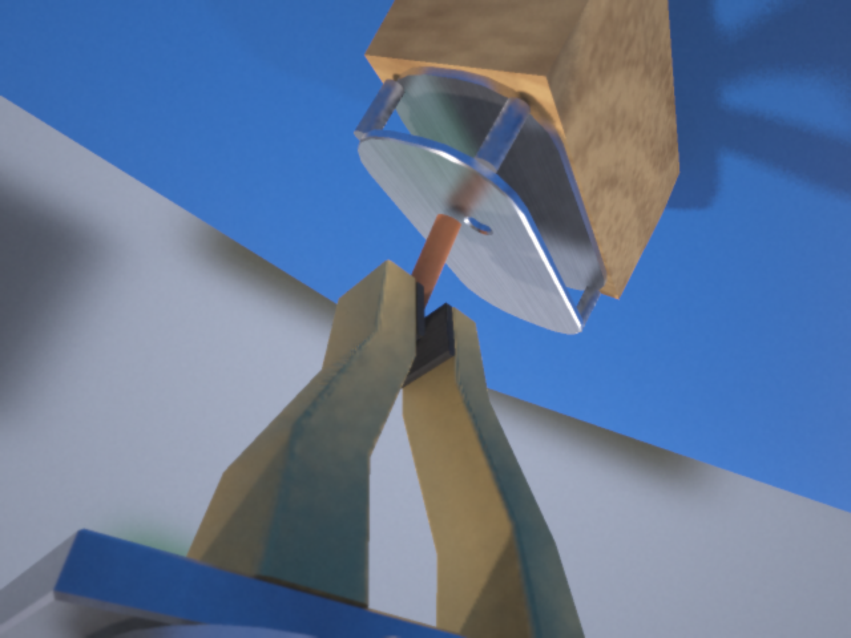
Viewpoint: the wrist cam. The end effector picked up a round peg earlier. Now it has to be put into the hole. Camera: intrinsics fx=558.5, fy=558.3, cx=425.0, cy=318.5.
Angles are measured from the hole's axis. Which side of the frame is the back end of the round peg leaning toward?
Right
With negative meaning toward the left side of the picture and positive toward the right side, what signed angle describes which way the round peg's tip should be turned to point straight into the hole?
+6°
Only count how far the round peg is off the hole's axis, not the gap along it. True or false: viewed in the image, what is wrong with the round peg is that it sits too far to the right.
False
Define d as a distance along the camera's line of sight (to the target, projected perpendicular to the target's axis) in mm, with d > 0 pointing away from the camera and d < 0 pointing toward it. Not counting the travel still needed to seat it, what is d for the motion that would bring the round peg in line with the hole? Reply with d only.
-2.2
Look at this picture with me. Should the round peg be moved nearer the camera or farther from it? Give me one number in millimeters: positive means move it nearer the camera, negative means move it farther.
+2.2 mm
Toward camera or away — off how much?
2.2 mm away from the camera.
